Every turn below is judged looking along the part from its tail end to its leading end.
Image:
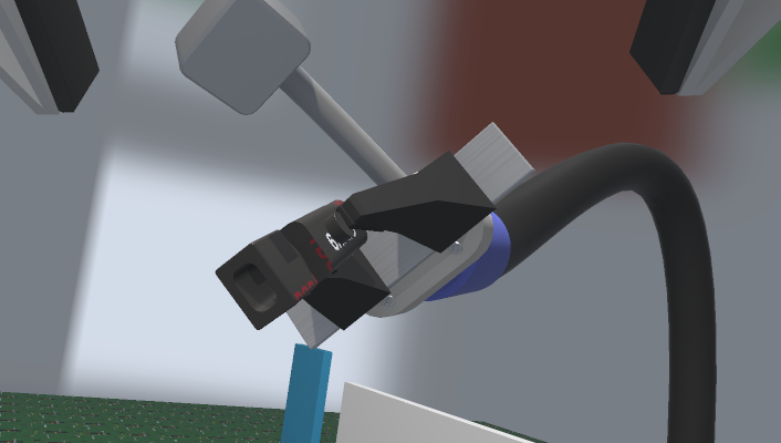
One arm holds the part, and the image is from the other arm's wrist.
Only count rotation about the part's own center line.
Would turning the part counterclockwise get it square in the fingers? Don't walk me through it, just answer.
No

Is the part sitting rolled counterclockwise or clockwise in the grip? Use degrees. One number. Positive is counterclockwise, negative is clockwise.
5
